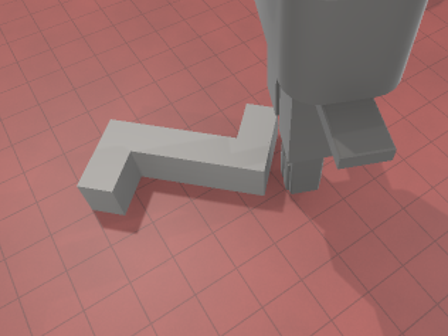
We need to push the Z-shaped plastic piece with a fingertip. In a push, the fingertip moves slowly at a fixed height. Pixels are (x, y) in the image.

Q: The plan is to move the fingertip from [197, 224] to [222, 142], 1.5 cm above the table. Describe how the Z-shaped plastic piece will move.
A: It slides, and turns counterclockwise by about 30° (seen from above).
